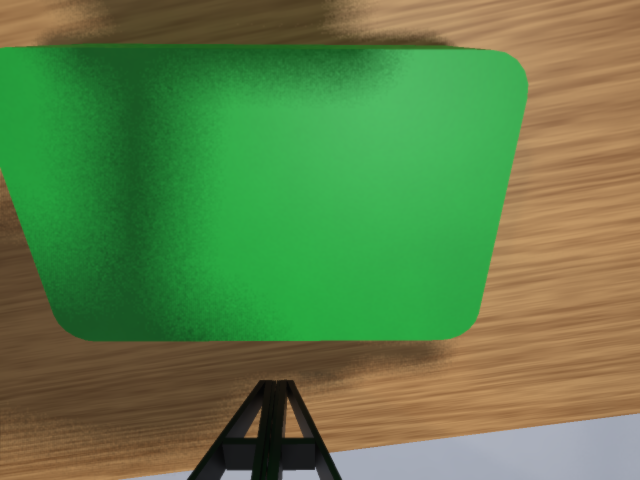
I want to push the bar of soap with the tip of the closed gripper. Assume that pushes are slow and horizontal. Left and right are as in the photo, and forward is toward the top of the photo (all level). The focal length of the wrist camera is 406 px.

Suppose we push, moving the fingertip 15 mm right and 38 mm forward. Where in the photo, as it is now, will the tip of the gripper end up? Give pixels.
(334, 270)

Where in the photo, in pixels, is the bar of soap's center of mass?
(268, 195)

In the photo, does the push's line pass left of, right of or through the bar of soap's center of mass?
Right of it

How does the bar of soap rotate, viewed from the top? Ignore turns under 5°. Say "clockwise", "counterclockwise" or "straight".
counterclockwise
